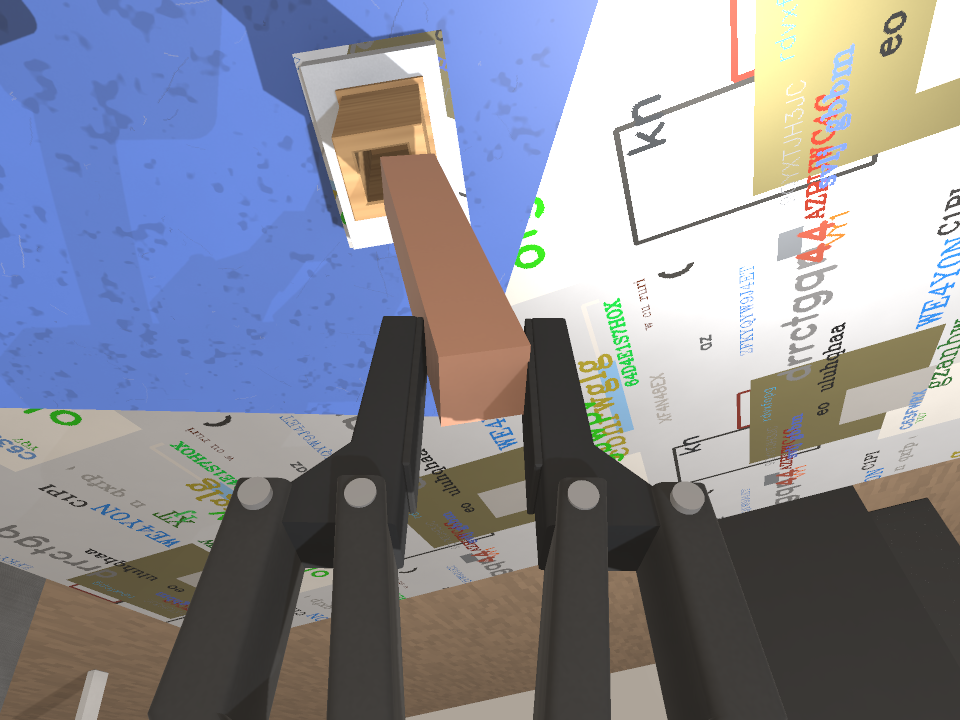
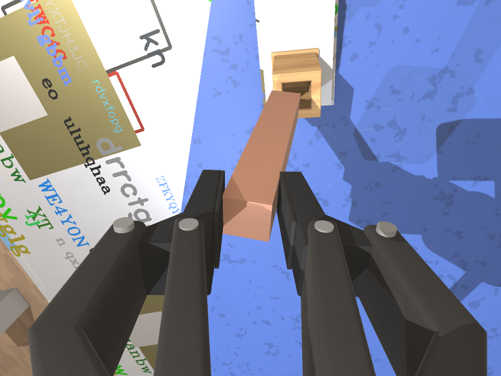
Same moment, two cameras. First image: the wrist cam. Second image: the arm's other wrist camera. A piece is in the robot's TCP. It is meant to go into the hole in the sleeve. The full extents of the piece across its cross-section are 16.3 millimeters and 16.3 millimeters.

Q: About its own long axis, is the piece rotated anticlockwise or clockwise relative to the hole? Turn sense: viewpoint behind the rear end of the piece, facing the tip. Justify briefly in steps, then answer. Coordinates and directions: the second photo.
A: Across its tip, its midline runs from (270, 104) to (299, 107)
Matched to the hole, that would run from (270, 106) to (299, 105)
So it's rolled about 8° clockwise
Final answer: clockwise

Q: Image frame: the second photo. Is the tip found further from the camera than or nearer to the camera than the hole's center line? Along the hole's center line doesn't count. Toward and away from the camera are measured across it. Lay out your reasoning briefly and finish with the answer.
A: The second photo: tip at (284, 105), hole at (297, 96)
The first photo: tip at (409, 181), hole at (386, 174)
Let g be the gap along the axis, d the offset away from the second photo's camera, and s the offset to the right in the second photo
s ≈ -7.3 mm
In the second photo it looks 4.1 mm out along the axis: 0.34 g + 0.94 d + 0.05 s = 4.1
In the first photo it looks 1.4 mm out along the axis: 0.37 g - 0.89 d + 0.25 s = 1.4
Solving: g = 10.8 mm, d = 0.9 mm
Final answer: further

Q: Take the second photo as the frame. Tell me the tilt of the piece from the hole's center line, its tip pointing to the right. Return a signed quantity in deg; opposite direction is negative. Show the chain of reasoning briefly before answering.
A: Tip at (284, 105)
50 mm back along its center line: (270, 147)
If it were straight, that would be at (284, 147)
The difference has a component of 14.2 px to the left
At about 2.24 px/mm, that's 14.2 / 2.24 = 6.3 mm
Its rear end leans asin(6.3 / 50) = 7° that way, so its tip points to the right
Final answer: 7

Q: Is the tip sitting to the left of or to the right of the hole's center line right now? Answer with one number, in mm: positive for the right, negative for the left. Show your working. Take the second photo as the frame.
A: Tip at (284, 105), hole at (297, 96)
Gap along the axis ≈ 10.7 mm
Pushed straight in, it lands at (284, 99)
Its miss has a component of 12.4 px to the left
Scale that way ≈ 1.68 px/mm
Offset = 12.4 / 1.68 = 7.4 mm
Final answer: -7.4
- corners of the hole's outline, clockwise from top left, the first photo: (354, 153), (407, 144), (417, 195), (367, 203)
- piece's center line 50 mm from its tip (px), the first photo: (437, 258)
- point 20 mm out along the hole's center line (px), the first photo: (385, 201)
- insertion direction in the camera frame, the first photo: [-0.10, -0.63, 0.77]
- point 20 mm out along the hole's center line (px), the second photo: (298, 109)
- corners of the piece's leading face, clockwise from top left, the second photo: (271, 90), (300, 93), (297, 120), (269, 117)
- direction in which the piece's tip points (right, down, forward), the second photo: [0.21, -0.58, 0.78]
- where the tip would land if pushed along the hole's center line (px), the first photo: (408, 168)

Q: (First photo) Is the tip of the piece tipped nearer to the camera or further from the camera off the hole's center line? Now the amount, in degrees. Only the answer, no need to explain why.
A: further, 2°

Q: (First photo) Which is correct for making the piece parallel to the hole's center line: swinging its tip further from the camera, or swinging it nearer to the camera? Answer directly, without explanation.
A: nearer
